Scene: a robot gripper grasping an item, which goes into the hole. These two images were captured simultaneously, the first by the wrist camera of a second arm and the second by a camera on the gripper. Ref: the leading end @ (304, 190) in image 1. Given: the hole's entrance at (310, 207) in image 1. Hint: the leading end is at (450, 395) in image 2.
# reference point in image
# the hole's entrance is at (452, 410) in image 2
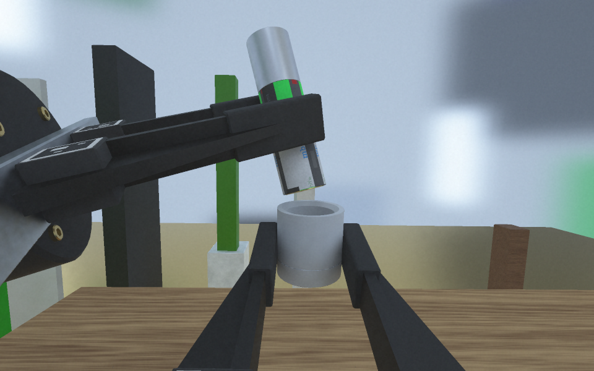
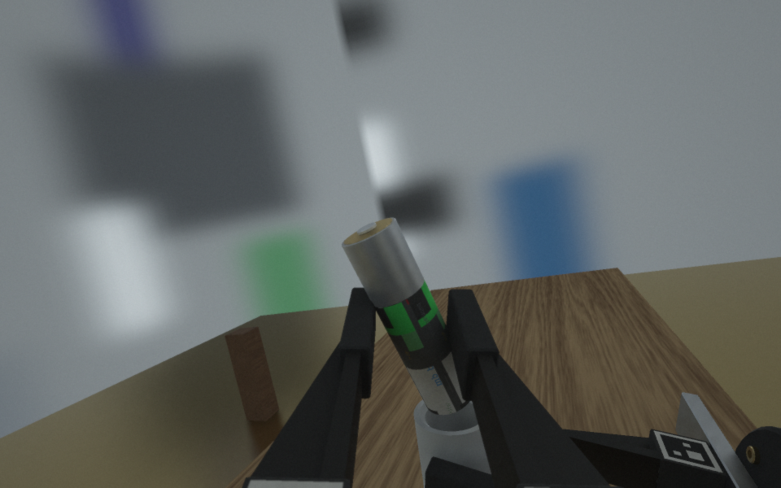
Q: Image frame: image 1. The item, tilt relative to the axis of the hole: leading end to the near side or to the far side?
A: Near side
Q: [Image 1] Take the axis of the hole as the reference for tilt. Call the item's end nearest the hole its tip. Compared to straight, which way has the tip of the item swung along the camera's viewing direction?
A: Toward the camera
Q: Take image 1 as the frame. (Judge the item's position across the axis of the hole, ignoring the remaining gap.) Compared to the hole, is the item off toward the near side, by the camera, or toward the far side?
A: Toward the near side, 0.9 mm.
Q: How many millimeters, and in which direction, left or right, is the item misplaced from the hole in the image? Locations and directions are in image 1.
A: 2.5 mm, left
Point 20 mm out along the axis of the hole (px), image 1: (311, 159)
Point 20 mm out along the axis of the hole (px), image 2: (445, 357)
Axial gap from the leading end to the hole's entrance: 7.4 mm
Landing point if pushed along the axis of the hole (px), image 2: (452, 414)
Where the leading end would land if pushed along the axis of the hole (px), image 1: (304, 207)
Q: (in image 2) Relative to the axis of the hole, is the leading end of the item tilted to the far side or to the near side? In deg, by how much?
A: 10.5° to the far side
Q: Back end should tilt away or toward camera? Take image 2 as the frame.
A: away
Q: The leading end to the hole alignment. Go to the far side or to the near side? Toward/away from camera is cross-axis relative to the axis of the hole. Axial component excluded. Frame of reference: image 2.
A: Far side
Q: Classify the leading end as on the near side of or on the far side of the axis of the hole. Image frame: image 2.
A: Near side
